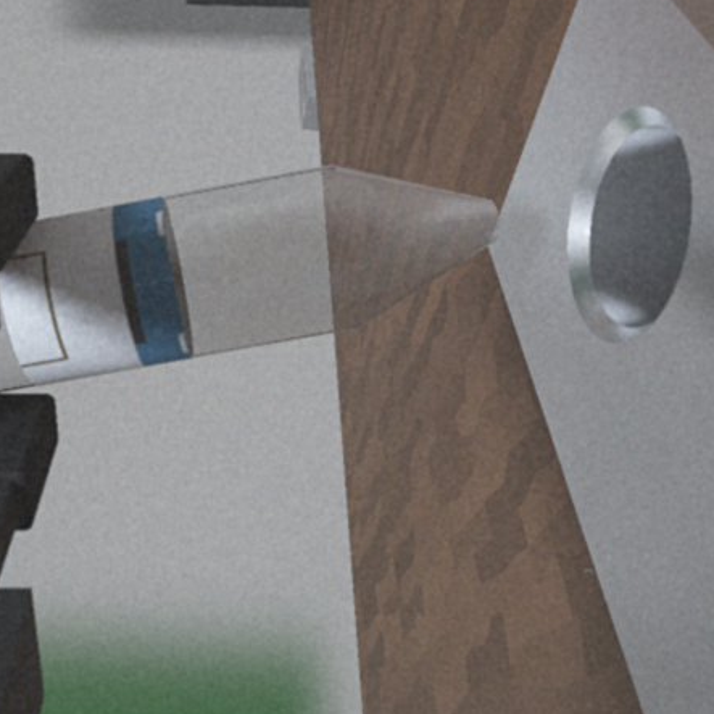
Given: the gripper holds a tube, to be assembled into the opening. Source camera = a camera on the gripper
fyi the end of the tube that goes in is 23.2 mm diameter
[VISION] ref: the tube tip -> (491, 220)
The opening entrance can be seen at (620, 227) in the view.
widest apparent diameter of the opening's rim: 204 px
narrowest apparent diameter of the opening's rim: 103 px
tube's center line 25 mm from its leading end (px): (314, 253)
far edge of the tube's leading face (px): (484, 220)
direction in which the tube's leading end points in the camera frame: [0.98, -0.18, -0.05]
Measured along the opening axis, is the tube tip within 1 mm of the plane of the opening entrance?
no
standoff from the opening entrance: 10.9 mm
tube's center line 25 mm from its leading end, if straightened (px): (311, 214)
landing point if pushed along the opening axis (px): (570, 222)
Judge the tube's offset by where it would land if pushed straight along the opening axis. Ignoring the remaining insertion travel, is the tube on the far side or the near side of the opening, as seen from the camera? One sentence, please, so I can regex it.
It is on the far side.
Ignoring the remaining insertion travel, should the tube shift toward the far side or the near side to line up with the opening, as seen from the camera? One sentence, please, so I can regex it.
It should shift toward the near side.
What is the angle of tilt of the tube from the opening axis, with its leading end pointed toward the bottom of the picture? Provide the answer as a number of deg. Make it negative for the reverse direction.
-12
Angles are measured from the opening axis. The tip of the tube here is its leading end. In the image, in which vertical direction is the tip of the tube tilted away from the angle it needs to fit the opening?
Up
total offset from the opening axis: 13.6 mm
